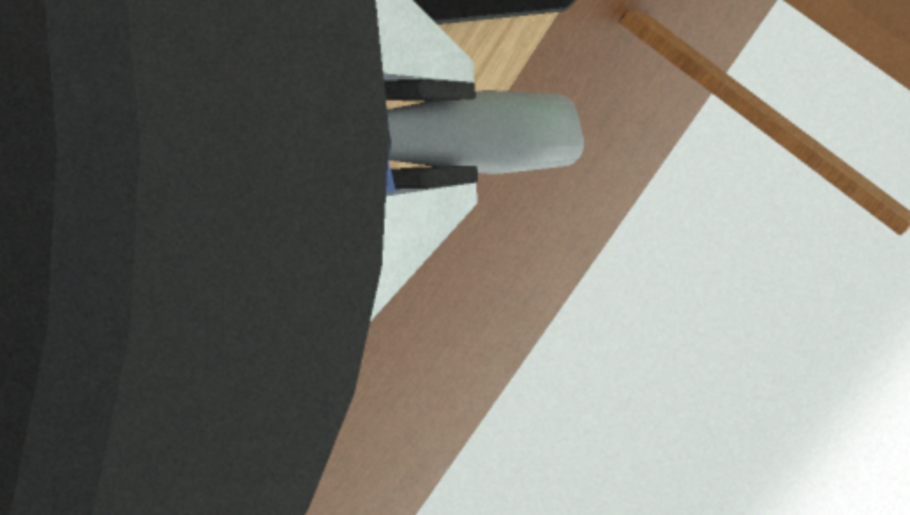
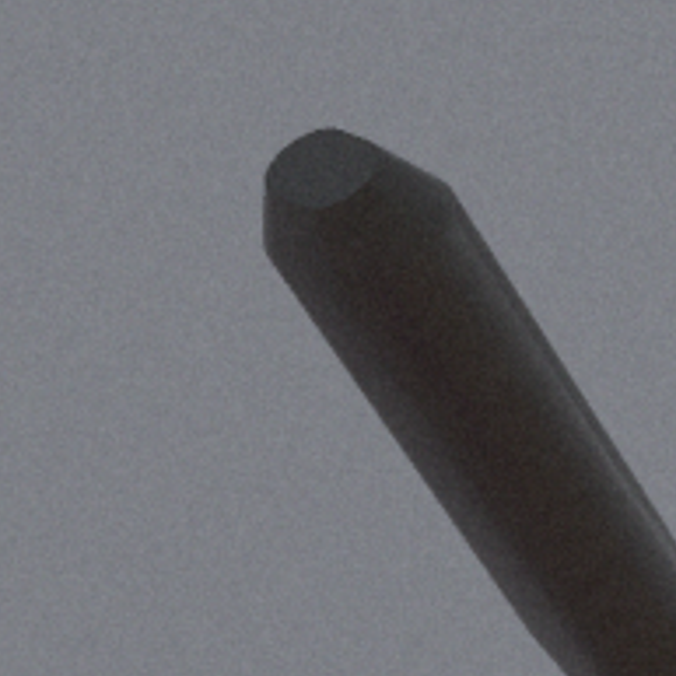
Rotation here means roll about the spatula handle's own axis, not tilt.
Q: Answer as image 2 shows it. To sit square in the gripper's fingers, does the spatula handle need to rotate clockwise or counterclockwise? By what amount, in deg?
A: Counterclockwise, 12°
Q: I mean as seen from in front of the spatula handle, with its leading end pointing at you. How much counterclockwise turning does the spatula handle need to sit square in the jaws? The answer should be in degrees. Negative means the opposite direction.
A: 12
